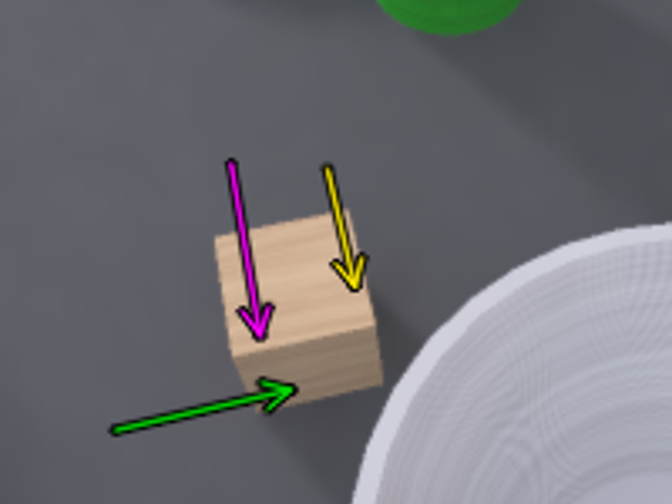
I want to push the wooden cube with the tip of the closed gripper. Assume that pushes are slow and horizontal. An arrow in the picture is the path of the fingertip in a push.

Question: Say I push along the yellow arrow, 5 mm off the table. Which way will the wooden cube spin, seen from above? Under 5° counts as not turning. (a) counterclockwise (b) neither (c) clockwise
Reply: c
